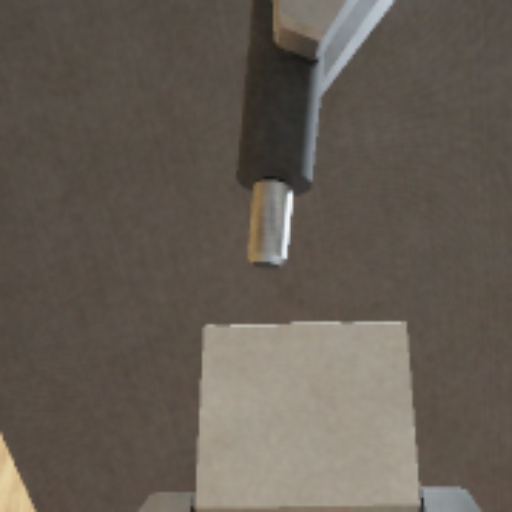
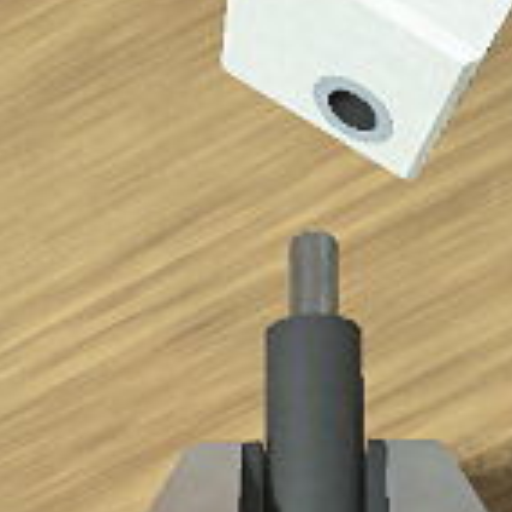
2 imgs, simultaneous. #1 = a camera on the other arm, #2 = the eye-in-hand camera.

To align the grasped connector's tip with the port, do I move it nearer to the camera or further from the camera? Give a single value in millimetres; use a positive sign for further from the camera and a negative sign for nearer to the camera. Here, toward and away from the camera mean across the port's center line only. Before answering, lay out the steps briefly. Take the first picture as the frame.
The first picture: tip at (266, 265), port at (269, 366)
The second picture: tip at (312, 238), port at (352, 110)
Let g be the gap along the axis, d the offset away from the first picture's camera, and s the offset to the right in the first picture
s ≈ -0.6 mm
In the first picture it looks 13.6 mm out along the axis: 0.8 g - 0.6 d = 13.6
In the second picture it looks 3.3 mm across the axis (right is positive): -0.99 d - 0.17 s = 3.3
Solving: g = 14.6 mm, d = -3.2 mm
Final answer: 3.2

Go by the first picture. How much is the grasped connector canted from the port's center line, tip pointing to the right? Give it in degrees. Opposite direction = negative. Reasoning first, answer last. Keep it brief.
Tip at (266, 265)
20 mm back along its center line: (280, 112)
If it were straight, that would be at (267, 161)
The difference has a component of 12.1 px to the right
At about 7.02 px/mm, that's 12.1 / 7.02 = 1.7 mm
Its rear end leans asin(1.7 / 20) = 5° that way, so its tip points to the left
Final answer: -5

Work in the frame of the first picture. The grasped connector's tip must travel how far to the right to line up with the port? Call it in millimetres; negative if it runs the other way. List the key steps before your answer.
Tip at (266, 265), port at (269, 366)
Gap along the axis ≈ 14.6 mm
Pushed straight in, it lands at (265, 350)
Its miss has a component of 4.8 px to the left
Scale that way ≈ 7.48 px/mm
Offset = 4.8 / 7.48 = 0.6 mm
Final answer: 0.6

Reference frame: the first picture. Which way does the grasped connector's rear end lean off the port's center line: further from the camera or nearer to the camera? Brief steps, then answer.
Tip at (266, 265)
20 mm back along its center line: (280, 112)
If it were straight, that would be at (267, 161)
The difference has a component of 61.8 px nearer to the camera
At about 6.36 px/mm, that's 61.8 / 6.36 = 9.7 mm
Its rear end leans asin(9.7 / 20) = 29° that way, so its tip points further from the camera
Final answer: nearer
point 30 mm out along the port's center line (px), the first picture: (271, 202)
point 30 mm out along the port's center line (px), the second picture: (215, 341)
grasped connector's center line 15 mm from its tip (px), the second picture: (313, 370)
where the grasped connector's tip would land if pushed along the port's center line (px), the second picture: (377, 128)
